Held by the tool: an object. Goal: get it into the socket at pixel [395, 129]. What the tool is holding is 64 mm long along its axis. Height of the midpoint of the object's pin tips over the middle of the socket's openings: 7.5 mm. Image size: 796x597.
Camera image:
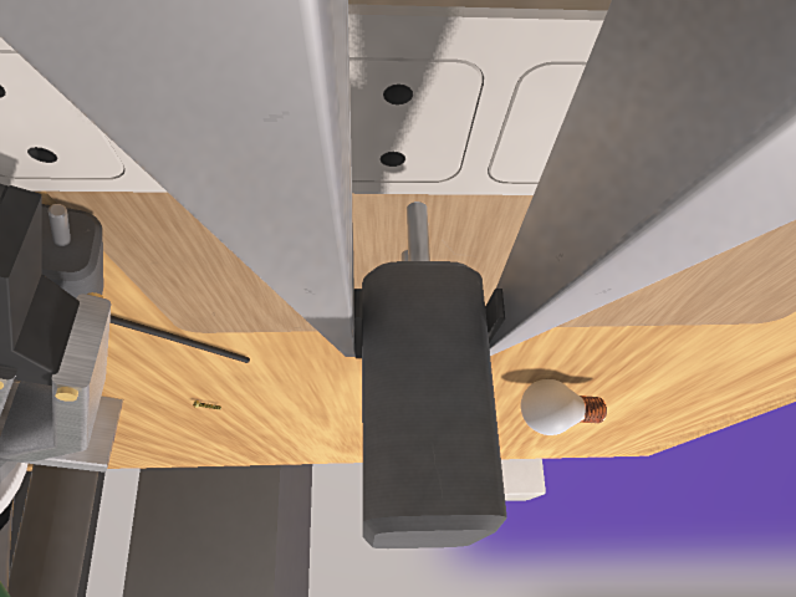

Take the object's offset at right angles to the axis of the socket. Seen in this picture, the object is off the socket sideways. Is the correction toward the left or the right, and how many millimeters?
Toward the left, 3.0 mm
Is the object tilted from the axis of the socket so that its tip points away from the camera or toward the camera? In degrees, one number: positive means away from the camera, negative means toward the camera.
4
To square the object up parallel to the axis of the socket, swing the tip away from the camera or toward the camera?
toward
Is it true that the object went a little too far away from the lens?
Yes
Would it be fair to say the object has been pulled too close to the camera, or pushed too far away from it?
pushed
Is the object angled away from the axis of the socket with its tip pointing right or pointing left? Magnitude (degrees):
0 degrees
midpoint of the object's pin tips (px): [413, 230]
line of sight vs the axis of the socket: 52 degrees
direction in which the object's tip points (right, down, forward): [-0.03, -0.89, 0.45]
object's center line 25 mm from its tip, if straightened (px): [417, 336]
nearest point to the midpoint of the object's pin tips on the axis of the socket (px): [396, 162]
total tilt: 4 degrees
